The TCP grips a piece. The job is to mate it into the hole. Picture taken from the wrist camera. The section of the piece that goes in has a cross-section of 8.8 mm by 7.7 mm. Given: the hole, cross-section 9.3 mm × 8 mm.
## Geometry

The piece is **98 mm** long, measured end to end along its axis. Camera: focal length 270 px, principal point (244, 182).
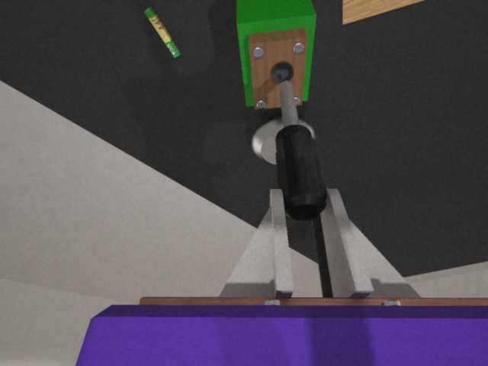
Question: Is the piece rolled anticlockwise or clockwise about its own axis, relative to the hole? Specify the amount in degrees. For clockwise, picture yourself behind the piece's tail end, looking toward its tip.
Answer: 10 deg clockwise

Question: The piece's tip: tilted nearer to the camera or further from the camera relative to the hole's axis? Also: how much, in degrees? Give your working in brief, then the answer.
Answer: Tip at (285, 86)
50 mm back along its center line: (293, 137)
If it were straight, that would be at (295, 140)
The difference has a component of 2.7 px nearer to the camera
At about 1.29 px/mm, that's 2.7 / 1.29 = 2.1 mm
Its tail end leans asin(2.1 / 50) = 2° that way, so its tip points further from the camera
=> 2 deg further

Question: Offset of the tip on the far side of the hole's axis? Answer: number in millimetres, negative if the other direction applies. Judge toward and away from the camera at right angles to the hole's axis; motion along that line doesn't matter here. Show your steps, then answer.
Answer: Tip at (285, 86), hole at (282, 73)
Gap along the axis ≈ 16.3 mm
Pushed straight in, it lands at (282, 72)
Its miss has a component of 1.3 px nearer to the camera
Scale that way ≈ 1.29 px/mm
Offset = 1.3 / 1.29 = 1.0 mm
=> -1.0

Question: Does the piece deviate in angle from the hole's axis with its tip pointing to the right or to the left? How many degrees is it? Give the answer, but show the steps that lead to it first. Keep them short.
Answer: Tip at (285, 86)
50 mm back along its center line: (293, 137)
If it were straight, that would be at (295, 140)
The difference has a component of 1.5 px to the left
At about 1.87 px/mm, that's 1.5 / 1.87 = 0.8 mm
Its tail end leans asin(0.8 / 50) = 1° that way, so its tip points to the right
=> 1 deg right
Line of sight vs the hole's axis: 33 deg
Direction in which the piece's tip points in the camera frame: [0.01, -0.79, 0.62]
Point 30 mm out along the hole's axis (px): (287, 100)
